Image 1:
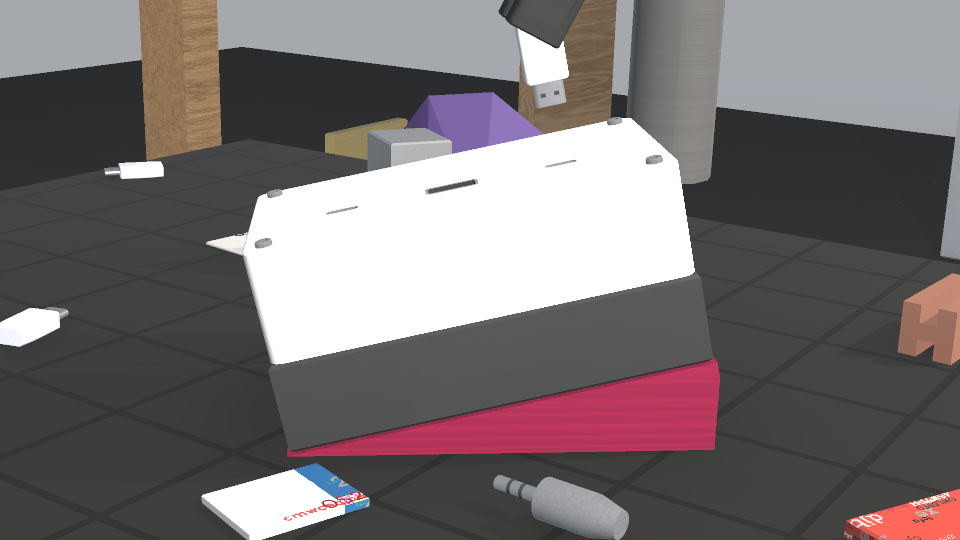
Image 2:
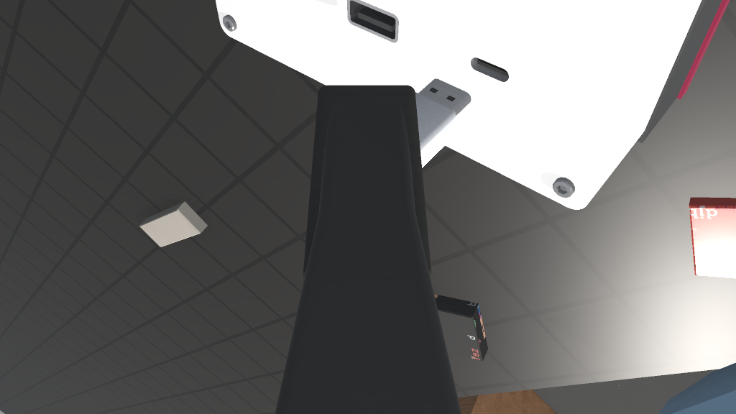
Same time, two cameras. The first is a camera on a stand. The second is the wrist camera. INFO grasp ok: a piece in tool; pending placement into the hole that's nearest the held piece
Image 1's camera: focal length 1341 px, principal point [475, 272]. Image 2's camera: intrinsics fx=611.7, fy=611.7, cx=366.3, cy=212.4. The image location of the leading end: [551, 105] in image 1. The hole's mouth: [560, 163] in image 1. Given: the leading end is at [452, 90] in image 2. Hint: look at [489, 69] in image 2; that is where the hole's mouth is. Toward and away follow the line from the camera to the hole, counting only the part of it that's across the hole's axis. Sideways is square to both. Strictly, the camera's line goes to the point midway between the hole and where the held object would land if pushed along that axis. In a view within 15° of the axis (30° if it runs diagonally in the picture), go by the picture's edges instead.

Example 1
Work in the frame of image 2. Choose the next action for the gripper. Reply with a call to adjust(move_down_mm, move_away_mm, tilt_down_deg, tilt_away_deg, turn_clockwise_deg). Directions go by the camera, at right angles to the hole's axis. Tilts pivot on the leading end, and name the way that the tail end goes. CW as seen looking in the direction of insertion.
adjust(1.6, 3.8, -2, -3, 0)

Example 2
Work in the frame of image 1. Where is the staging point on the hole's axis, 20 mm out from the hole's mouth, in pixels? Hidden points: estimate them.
[547, 90]

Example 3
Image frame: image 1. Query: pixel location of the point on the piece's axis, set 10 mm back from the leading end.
[544, 68]

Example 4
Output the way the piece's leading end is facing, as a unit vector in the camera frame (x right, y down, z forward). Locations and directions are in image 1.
[0.19, 0.91, 0.36]

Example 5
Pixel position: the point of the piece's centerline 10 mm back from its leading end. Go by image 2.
[419, 120]

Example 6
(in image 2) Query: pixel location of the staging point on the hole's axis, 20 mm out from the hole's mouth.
[431, 119]

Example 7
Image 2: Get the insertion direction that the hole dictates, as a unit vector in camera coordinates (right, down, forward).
[0.63, -0.58, 0.52]

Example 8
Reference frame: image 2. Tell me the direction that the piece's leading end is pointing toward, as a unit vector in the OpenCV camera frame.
[0.63, -0.62, 0.47]

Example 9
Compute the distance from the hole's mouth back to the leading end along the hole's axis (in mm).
15

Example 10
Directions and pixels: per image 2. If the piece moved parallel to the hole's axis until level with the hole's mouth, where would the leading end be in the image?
[496, 53]

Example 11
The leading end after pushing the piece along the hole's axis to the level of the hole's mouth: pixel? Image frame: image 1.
[561, 159]
